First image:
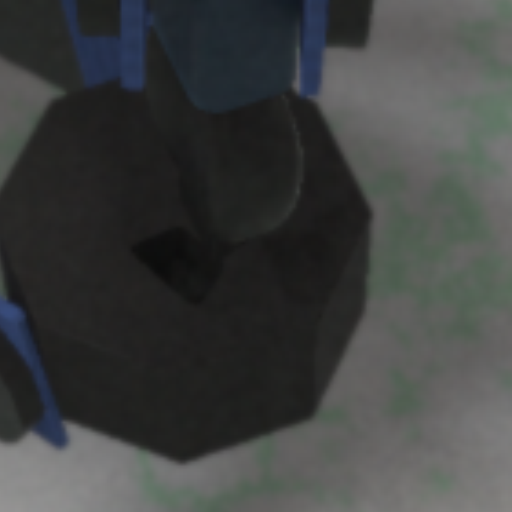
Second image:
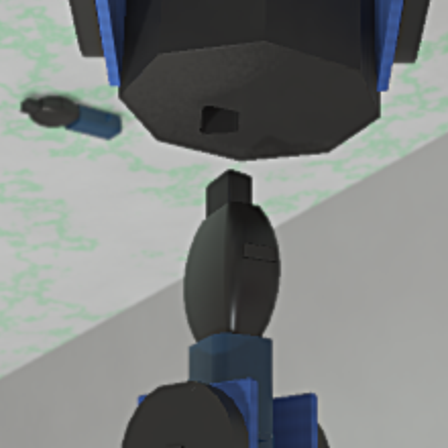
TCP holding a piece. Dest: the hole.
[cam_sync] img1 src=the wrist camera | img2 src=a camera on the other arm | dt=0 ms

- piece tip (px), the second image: (230, 179)
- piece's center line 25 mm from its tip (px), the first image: (224, 26)
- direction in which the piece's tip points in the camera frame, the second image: [-0.01, -0.98, 0.19]
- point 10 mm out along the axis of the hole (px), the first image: (177, 193)

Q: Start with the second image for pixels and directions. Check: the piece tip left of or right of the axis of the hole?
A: right

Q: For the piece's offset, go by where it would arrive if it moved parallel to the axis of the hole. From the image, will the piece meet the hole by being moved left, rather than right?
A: Yes

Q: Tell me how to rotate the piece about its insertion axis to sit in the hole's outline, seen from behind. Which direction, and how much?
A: Counterclockwise, 21 degrees

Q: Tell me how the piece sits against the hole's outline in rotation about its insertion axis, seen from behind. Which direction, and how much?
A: Clockwise, 21 degrees
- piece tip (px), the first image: (218, 222)

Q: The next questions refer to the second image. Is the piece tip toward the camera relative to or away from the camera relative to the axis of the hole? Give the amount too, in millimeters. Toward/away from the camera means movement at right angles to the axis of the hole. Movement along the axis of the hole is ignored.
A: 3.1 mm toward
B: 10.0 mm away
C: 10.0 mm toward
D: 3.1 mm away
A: D

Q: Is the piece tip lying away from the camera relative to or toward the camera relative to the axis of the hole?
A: away
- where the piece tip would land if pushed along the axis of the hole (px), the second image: (232, 131)

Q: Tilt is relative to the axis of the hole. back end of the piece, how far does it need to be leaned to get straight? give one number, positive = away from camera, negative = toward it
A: -2°
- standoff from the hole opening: 7.0 mm

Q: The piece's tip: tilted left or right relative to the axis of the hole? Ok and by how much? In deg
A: left, 2°

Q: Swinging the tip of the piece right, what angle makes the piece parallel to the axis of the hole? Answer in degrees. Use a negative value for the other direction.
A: 2
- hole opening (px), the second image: (220, 121)
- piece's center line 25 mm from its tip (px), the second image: (230, 360)
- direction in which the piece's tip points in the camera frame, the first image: [-0.05, 0.39, 0.92]
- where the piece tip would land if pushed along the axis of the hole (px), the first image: (220, 269)
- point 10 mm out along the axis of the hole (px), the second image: (218, 190)
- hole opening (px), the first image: (182, 261)
